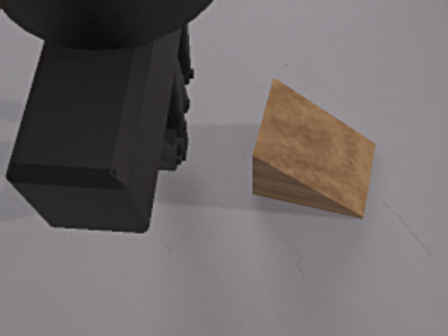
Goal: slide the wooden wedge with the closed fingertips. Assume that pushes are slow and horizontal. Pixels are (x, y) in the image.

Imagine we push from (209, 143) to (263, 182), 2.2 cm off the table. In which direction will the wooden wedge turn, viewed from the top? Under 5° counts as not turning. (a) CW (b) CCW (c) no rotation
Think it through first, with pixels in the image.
In the image, it goes mostly right.
The center of mass is at (301, 153). Projected to the push's height, it's at (302, 146).
The push's line passes below the center of mass.
Pushing right, below the center of mass, turns it counterclockwise.
Answer: b
